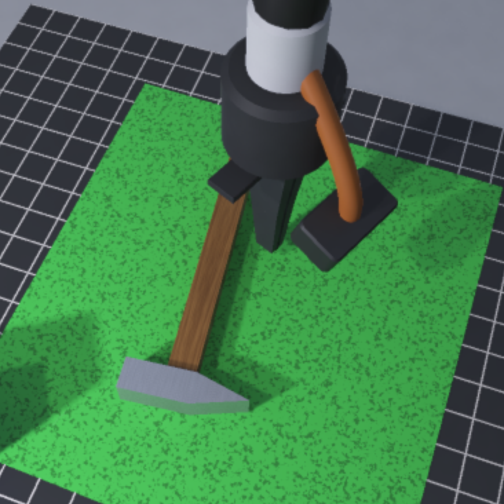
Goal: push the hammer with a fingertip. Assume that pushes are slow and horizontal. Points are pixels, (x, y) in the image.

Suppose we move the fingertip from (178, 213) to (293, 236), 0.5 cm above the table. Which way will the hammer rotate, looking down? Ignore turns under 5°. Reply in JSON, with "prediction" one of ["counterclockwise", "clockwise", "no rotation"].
{"prediction": "clockwise"}
